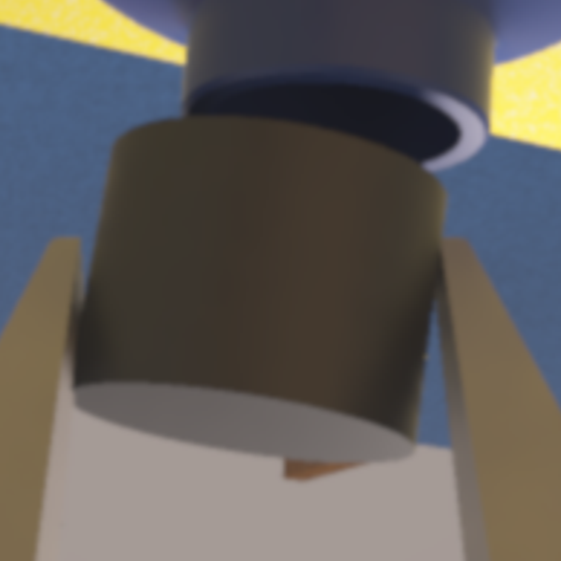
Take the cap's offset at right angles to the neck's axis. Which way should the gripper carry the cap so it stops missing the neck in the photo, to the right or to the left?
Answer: It should carry it to the right.
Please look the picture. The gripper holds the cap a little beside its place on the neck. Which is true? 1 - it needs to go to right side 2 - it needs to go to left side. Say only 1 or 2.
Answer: 1
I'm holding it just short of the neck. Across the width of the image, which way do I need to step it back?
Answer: To the right.
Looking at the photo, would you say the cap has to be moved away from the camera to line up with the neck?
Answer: No
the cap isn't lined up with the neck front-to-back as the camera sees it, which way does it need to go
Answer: forward, toward the camera
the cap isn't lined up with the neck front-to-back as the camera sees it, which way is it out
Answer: back, away from the camera
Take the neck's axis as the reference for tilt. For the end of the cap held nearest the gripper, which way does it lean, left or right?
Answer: left
